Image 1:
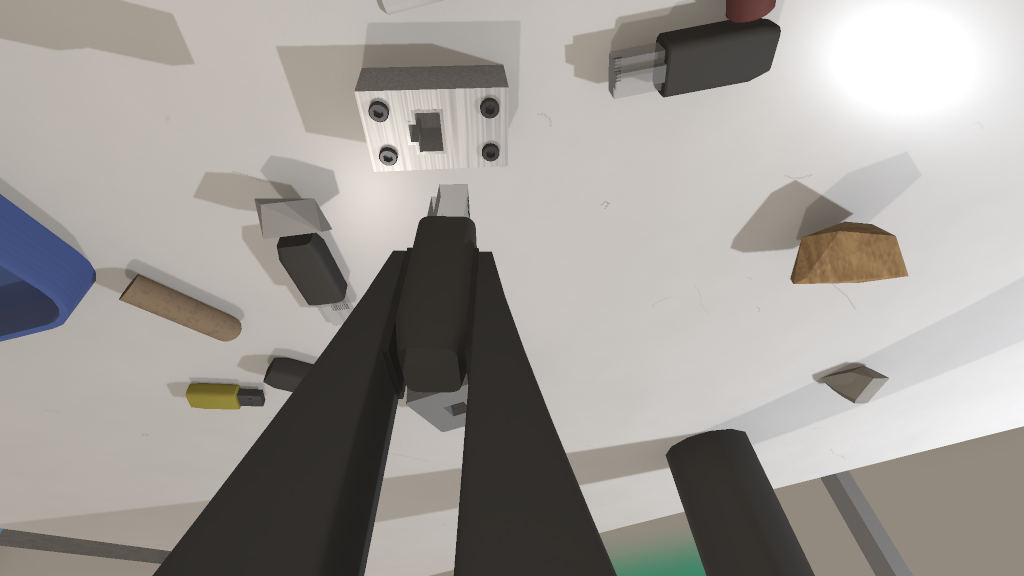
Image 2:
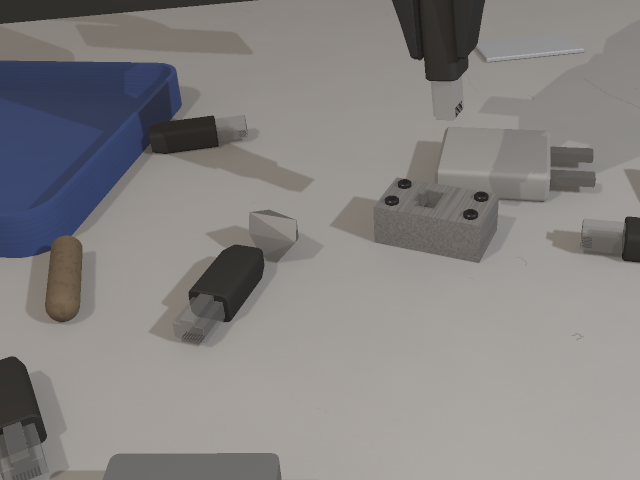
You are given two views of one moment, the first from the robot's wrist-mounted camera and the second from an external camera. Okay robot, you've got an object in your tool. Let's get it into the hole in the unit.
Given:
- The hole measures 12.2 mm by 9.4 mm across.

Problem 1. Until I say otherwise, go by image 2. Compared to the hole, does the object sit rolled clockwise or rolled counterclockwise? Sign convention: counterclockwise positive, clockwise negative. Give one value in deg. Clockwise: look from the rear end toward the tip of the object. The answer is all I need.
0.0
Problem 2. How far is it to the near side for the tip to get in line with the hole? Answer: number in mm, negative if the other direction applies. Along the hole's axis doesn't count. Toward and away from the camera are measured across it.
-1.9
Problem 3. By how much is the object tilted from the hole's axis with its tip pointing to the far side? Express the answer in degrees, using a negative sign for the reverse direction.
-3.5
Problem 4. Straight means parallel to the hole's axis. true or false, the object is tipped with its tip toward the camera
true
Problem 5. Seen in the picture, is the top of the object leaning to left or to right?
left
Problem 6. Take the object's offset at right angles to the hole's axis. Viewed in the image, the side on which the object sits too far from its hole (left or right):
Right
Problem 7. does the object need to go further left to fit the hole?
yes
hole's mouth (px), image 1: x=429, y=132
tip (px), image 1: x=455, y=204
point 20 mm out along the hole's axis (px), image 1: x=427, y=169
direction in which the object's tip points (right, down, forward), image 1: [0.00, -0.72, 0.70]
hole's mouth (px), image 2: x=430, y=199
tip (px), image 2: x=450, y=114
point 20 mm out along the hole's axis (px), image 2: x=430, y=152
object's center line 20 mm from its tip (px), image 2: x=446, y=60
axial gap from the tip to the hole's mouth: 36.3 mm
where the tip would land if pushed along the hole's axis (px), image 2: x=448, y=202
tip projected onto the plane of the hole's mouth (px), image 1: x=453, y=130
